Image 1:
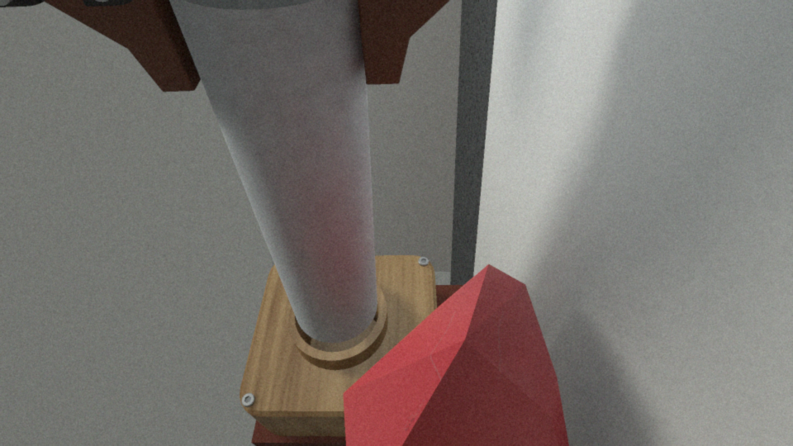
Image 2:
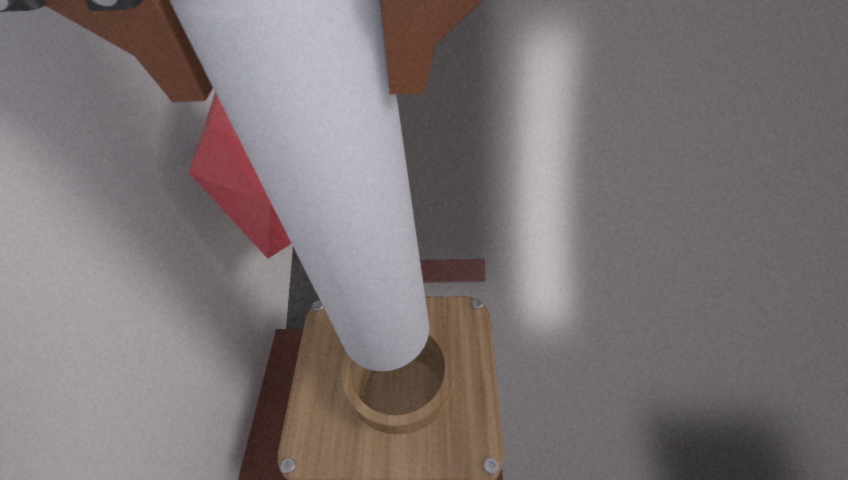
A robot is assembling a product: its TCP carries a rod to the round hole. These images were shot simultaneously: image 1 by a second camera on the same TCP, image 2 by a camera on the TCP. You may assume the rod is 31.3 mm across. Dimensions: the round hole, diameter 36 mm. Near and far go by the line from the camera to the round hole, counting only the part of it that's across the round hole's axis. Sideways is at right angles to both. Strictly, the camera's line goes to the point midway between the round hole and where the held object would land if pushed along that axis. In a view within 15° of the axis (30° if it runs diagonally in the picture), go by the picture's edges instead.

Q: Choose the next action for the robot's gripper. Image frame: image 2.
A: Tilt the rod's tail end 2° right, pivoting on its tip. Move the rod 6.8 mm towards the camera. Then slide it straight in.
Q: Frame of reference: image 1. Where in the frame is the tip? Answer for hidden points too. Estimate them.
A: (337, 306)
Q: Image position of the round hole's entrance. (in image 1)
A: (336, 311)
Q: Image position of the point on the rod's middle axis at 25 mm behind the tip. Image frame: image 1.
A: (329, 271)
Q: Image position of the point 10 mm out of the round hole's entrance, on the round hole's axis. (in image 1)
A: (333, 299)
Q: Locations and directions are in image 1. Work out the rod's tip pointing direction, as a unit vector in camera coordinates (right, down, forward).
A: [-0.01, 0.64, 0.77]
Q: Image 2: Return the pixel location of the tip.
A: (386, 331)
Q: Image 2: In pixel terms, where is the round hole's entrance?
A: (397, 366)
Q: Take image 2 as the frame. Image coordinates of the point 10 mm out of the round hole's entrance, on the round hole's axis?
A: (395, 355)
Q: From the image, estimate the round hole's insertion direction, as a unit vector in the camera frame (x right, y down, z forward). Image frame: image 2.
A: [0.04, 0.64, 0.77]
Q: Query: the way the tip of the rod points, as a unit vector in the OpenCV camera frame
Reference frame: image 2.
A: [0.08, 0.63, 0.77]
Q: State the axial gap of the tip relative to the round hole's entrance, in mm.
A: 16.5
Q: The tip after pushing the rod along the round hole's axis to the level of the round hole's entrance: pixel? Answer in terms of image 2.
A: (390, 351)
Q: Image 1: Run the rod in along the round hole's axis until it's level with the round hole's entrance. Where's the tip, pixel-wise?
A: (342, 324)
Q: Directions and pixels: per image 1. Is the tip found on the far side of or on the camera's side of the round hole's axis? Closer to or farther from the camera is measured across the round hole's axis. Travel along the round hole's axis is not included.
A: Camera's side
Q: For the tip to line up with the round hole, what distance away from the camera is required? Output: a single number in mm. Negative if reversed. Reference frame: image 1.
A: +6.9
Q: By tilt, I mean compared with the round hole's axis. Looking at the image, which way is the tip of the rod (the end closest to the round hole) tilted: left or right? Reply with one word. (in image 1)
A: left
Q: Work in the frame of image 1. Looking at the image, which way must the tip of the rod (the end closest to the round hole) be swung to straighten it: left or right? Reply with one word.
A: right
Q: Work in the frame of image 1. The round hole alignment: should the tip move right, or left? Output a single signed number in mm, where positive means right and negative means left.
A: -0.6
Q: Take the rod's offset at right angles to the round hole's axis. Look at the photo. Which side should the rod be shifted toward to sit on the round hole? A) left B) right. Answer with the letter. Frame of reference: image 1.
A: A
